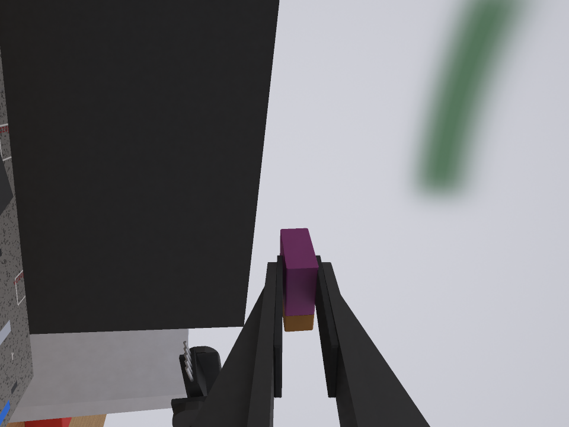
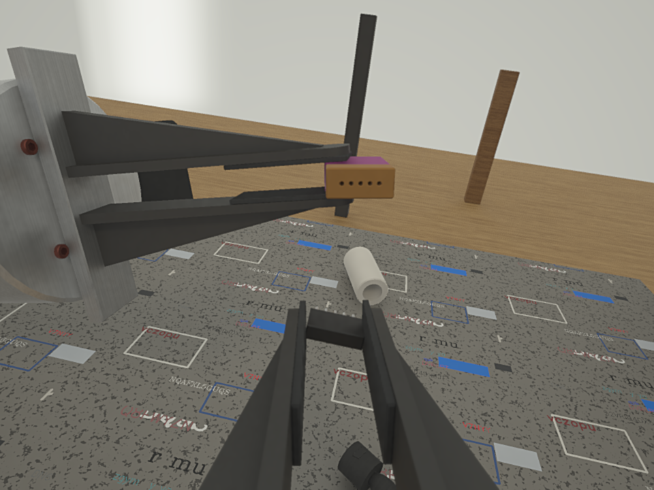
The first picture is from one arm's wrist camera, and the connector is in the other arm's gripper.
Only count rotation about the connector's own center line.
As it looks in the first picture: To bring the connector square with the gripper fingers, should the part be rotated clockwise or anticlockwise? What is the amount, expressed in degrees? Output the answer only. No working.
Clockwise, 12°
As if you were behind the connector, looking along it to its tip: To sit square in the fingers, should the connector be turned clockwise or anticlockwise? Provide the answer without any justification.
Anticlockwise
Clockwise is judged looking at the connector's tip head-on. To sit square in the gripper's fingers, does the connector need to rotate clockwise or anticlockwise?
Clockwise
